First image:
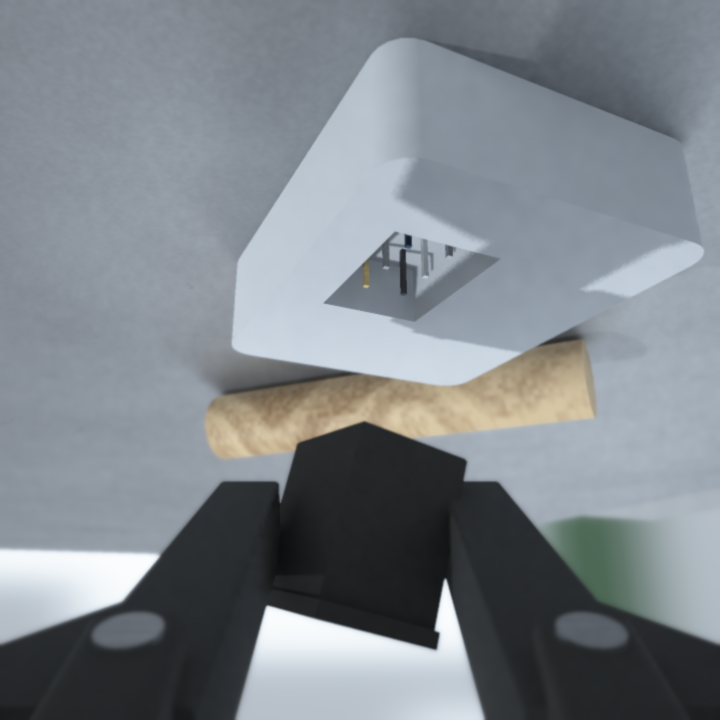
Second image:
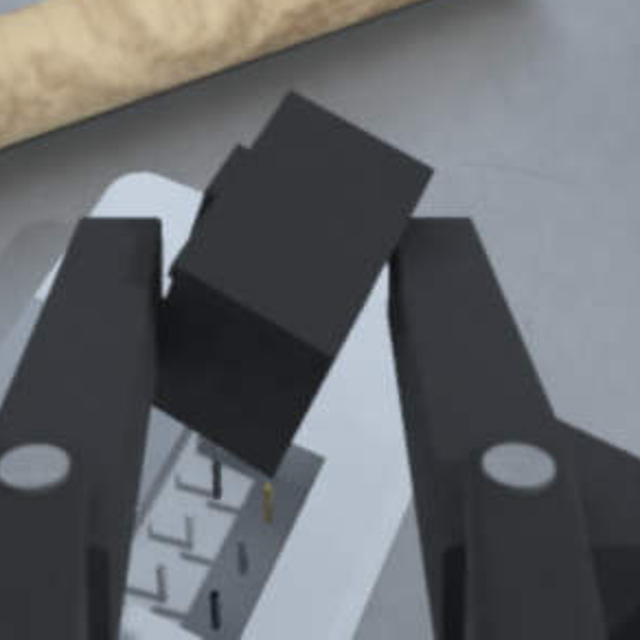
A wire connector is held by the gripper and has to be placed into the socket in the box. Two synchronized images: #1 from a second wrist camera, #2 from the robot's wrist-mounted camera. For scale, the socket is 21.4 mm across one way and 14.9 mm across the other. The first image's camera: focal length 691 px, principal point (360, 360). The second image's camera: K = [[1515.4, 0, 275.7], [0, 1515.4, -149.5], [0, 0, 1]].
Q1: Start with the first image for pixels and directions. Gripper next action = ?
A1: Swing the wire connector's back end 14° right, pivoting on its leading end. Move the wire connector 4 mm right and 6 mm closer to the camera. Then push it straight in.
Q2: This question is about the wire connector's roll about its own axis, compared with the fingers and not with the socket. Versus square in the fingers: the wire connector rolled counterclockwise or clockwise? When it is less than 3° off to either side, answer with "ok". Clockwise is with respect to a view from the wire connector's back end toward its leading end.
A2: Clockwise
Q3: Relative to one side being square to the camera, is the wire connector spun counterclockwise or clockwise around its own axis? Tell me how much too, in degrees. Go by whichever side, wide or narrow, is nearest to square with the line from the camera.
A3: Clockwise, 25°
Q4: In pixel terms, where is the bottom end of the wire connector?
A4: (376, 449)
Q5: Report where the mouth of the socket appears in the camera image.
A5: (406, 282)
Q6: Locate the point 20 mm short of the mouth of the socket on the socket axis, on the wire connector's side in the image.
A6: (410, 428)
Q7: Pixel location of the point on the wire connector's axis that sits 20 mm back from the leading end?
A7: (338, 608)
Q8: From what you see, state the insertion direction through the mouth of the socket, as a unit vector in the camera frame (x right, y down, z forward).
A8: [0.00, -0.94, 0.35]
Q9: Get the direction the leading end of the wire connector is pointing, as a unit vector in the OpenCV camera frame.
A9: [0.24, -0.91, 0.35]
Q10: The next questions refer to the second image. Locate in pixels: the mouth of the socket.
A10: (214, 519)
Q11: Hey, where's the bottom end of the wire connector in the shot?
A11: (252, 349)
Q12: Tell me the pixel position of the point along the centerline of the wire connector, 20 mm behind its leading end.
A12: (305, 225)
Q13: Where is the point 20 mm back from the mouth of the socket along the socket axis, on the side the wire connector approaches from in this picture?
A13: (208, 415)
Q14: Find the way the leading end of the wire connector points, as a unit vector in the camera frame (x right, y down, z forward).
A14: [-0.24, 0.74, 0.63]
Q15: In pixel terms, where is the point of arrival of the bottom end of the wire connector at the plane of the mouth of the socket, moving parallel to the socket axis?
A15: (255, 461)
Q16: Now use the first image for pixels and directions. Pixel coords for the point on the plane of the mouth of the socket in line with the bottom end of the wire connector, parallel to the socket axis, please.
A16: (375, 302)
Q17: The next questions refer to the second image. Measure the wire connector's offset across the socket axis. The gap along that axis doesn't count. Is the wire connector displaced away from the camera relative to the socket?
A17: Yes
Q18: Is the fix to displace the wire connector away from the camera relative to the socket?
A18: No
